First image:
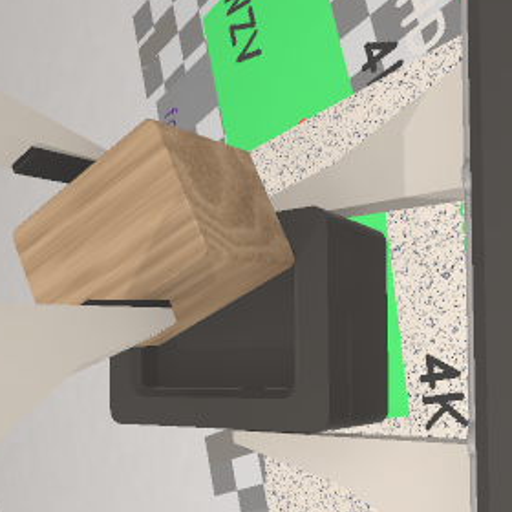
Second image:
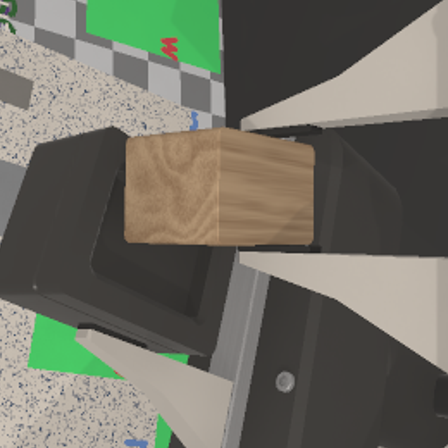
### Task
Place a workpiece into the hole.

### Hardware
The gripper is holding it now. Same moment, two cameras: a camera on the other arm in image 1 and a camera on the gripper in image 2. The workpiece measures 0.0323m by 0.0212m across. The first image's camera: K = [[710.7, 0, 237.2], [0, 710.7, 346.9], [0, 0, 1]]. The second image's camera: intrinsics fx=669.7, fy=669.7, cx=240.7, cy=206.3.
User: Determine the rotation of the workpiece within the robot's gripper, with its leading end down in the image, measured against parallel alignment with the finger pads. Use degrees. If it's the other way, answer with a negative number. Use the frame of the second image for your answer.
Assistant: 0
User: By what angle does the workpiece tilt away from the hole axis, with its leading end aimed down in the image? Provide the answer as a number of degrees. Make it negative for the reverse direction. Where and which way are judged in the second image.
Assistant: -4
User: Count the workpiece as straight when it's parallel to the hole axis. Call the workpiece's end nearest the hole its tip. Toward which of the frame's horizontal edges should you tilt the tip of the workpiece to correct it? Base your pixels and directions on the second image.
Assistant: Toward the bottom edge
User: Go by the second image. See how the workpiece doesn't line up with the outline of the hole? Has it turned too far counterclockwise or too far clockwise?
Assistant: counterclockwise
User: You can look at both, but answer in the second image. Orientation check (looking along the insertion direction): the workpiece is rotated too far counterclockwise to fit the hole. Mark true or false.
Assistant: True
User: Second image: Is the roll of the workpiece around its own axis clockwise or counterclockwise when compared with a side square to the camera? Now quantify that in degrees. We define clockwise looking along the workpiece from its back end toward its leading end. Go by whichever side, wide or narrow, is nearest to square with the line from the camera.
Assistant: Clockwise, 4°
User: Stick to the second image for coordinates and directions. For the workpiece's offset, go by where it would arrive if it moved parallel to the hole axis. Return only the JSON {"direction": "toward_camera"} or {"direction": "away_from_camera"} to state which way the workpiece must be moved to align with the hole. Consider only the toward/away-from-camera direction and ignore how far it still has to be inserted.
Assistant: {"direction": "toward_camera"}
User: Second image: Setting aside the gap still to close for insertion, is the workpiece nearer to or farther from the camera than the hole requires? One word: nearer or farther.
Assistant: farther
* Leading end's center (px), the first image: (198, 252)
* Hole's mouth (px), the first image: (207, 324)
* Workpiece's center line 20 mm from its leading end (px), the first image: (118, 244)
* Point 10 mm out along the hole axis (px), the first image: (169, 321)
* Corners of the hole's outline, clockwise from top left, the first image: (135, 269), (289, 251), (290, 389), (136, 388)
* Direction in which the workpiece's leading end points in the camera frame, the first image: [0.55, -0.05, 0.84]
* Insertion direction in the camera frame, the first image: [0.57, 0.02, 0.82]
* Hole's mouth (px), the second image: (164, 247)
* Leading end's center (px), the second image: (180, 193)
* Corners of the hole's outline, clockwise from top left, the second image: (123, 166), (221, 231), (201, 321), (93, 268)
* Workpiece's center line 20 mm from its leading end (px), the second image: (254, 191)
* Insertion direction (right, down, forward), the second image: [-0.79, 0.09, 0.60]
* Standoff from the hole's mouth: 1.3 mm
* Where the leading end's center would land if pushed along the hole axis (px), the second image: (175, 194)
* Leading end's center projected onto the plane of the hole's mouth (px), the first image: (203, 253)
